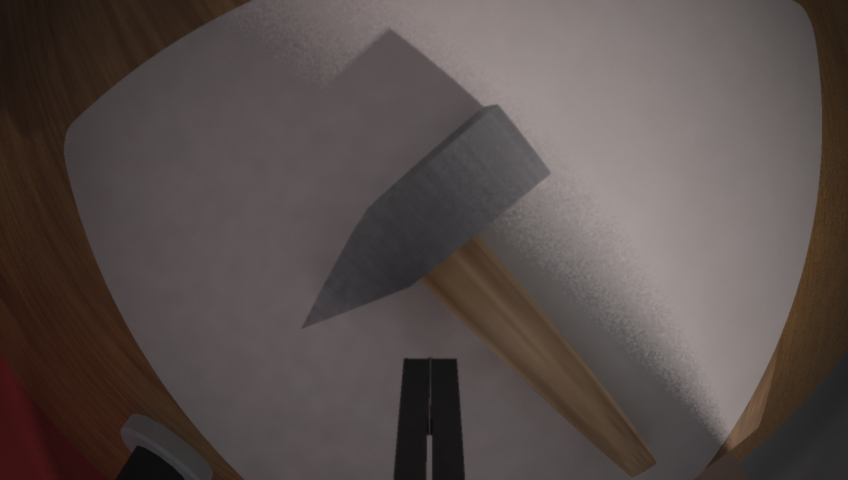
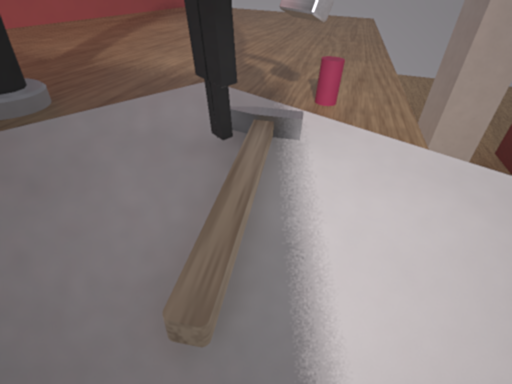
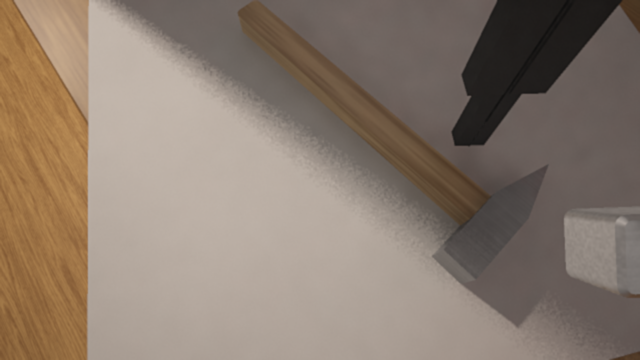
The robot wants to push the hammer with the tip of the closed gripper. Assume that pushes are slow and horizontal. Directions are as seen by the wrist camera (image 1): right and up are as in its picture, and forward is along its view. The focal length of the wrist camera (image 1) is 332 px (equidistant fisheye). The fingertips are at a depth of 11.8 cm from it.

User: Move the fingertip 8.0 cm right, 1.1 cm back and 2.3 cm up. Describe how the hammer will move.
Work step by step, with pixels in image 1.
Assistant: The push goes from [430, 367] to [639, 303].
In image 1, it goes mostly right.
The center of mass is at [458, 255].
The push's line passes below the center of mass.
Pushing right, below the center of mass, turns it counterclockwise.
Answer: It slides, and turns counterclockwise by about 40° (seen from above).

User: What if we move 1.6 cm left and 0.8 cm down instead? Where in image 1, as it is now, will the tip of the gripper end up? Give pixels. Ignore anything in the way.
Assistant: [387, 385]

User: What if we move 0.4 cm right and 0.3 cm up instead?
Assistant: [439, 360]

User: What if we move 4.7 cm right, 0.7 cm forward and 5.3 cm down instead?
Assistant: [531, 458]

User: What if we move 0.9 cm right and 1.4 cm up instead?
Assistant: [454, 332]
